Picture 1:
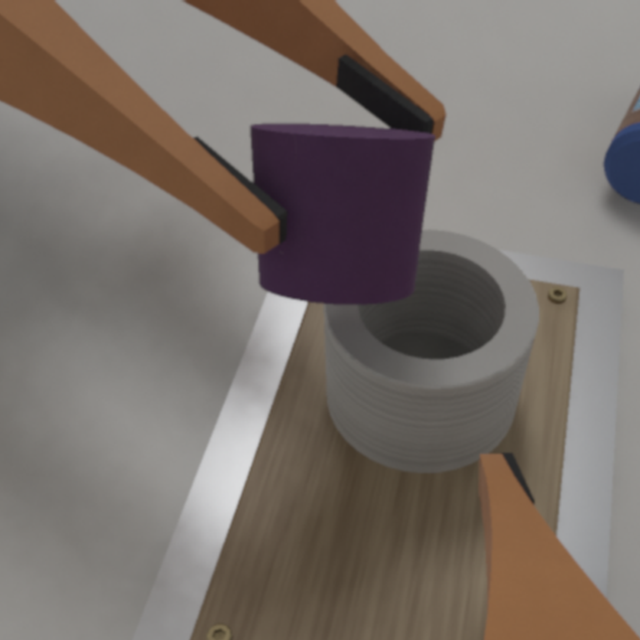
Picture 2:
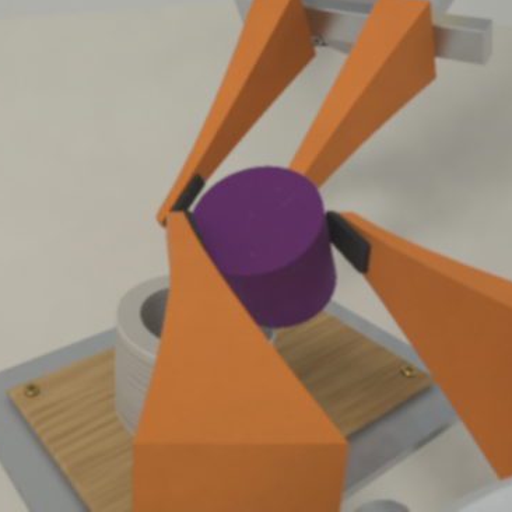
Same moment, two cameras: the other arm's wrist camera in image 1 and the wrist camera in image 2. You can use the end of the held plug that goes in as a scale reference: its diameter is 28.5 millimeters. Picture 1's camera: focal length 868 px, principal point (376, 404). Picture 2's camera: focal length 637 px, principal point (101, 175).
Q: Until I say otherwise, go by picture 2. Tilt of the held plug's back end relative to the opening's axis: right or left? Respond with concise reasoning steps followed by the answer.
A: Leading end at (279, 279)
20 mm back along its center line: (259, 232)
If it were straight, that would be at (289, 206)
The difference has a component of 28.2 px left
At about 4.47 px/mm, that's 28.2 / 4.47 = 6.3 mm
Its back end leans asin(6.3 / 20) = 18° that way, so its leading end points right
=> left

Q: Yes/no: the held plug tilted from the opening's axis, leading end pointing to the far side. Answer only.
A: yes

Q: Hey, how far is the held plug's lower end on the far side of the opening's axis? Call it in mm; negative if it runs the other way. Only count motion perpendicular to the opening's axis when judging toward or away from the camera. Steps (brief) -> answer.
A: Picture 2: leading end at (279, 279), opening at (194, 314)
Picture 1: leading end at (337, 285), opening at (431, 302)
Let g be the gap along the axis, d the offset away from picture 2's camera, and s the offset to the right in picture 2
s ≈ 20.5 mm
In picture 2 it looks 10.6 mm out along the axis: 0.82 g + 0.57 d - 0.04 s = 10.6
In picture 1 it looks 1.2 mm out along the axis: 0.69 g - 0.57 d - 0.46 s = 1.2
Solving: g = 14.6 mm, d = -1.0 mm
=> -1.0
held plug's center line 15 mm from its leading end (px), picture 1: (340, 197)
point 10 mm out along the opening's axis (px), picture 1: (435, 264)
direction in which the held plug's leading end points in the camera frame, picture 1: [-0.05, 0.93, 0.36]
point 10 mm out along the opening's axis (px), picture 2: (196, 282)
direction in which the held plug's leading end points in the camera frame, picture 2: [0.41, 0.64, 0.65]
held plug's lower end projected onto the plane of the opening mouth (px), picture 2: (273, 328)
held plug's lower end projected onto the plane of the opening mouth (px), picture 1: (338, 339)

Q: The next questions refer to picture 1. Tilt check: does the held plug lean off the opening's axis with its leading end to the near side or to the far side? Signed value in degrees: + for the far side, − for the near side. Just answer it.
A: -33

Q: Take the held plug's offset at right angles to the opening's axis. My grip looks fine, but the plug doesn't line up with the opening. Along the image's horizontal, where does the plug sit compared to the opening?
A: To the left of it.

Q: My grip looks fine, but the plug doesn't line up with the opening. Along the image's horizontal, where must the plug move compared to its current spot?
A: To the right of it.
